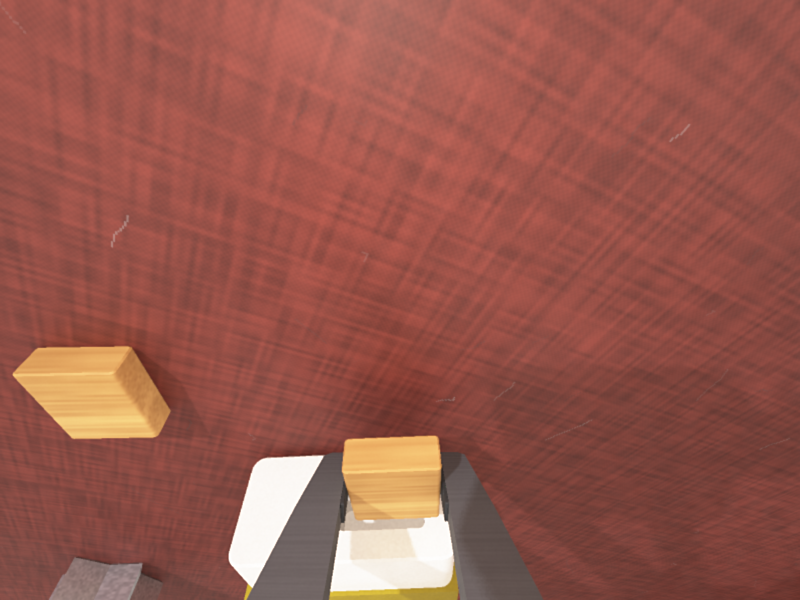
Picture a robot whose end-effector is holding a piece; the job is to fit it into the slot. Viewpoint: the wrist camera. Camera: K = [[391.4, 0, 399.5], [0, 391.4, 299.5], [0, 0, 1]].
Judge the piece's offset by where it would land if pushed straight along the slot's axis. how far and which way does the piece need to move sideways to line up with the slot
3.9 mm left
